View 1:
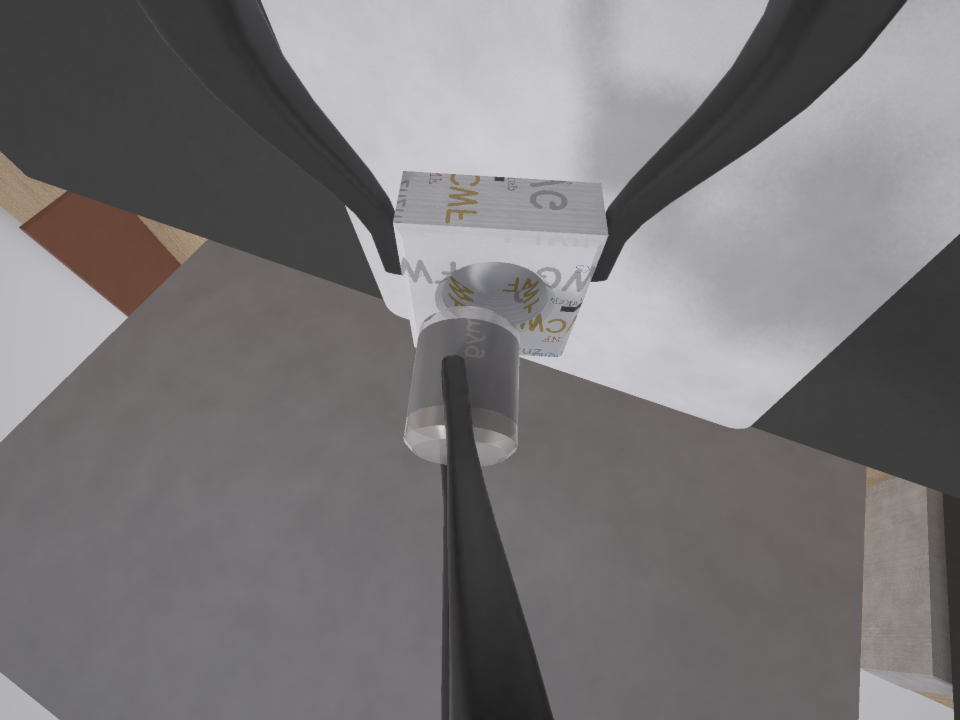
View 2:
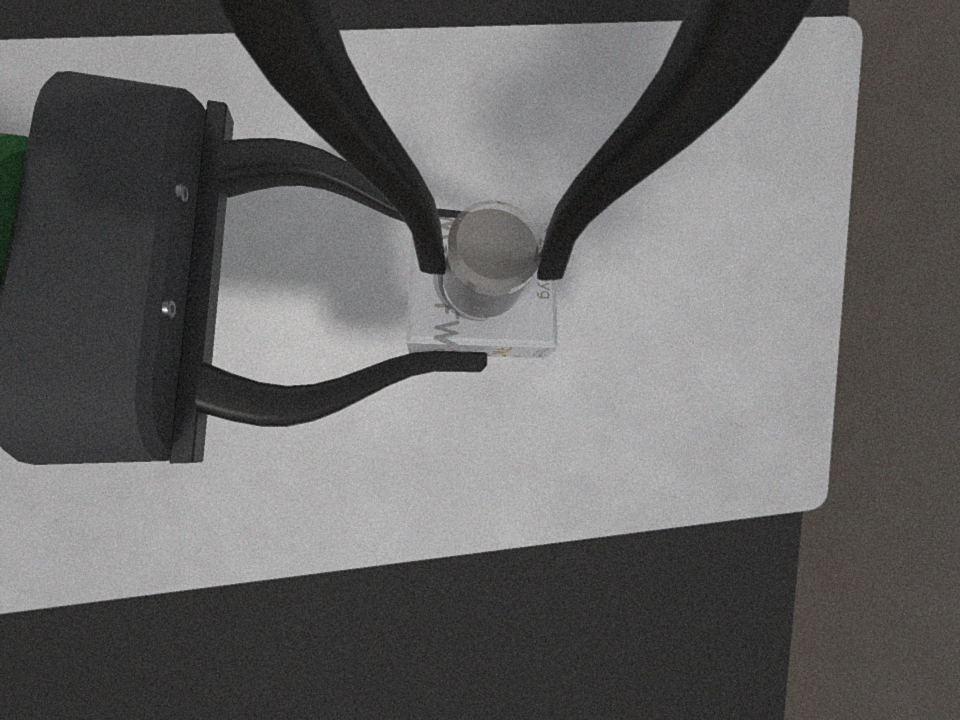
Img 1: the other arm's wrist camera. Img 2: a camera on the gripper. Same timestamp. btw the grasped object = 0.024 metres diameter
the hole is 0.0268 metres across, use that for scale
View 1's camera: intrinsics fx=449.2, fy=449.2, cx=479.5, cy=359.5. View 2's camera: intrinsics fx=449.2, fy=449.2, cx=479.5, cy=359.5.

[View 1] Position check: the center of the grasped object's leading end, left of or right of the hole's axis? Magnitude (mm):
6 mm left
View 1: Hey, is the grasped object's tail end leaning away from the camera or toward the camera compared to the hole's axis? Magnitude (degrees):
2° away
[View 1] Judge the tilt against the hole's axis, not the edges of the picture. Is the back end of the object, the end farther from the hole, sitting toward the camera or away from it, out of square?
Away from it
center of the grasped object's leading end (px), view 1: [470, 329]
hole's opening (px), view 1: [494, 302]
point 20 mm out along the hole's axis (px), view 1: [492, 373]
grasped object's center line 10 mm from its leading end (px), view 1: [466, 366]
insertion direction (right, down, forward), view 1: [0.04, -0.87, 0.50]
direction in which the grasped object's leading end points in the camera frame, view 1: [0.06, -0.88, 0.47]
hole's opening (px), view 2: [478, 277]
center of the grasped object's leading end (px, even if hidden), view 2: [481, 284]
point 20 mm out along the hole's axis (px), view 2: [484, 251]
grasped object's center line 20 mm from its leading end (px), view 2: [490, 258]
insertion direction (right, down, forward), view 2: [-0.09, 0.20, 0.98]
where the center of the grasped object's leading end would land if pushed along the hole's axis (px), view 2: [478, 293]
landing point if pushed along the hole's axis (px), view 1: [471, 301]
